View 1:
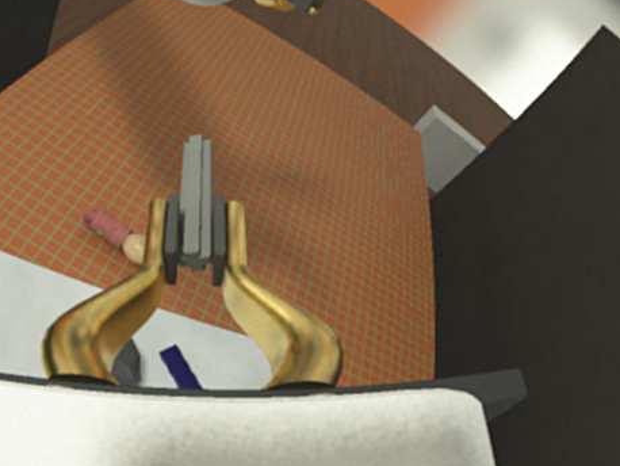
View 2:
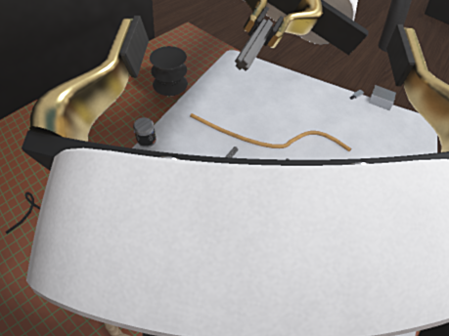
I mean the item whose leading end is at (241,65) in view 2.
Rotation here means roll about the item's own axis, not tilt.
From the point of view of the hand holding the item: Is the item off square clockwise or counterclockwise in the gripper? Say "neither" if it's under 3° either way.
Counterclockwise

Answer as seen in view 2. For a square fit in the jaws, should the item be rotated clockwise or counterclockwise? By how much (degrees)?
Counterclockwise, 14°

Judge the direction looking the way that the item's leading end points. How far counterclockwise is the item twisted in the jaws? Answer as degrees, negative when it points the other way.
14
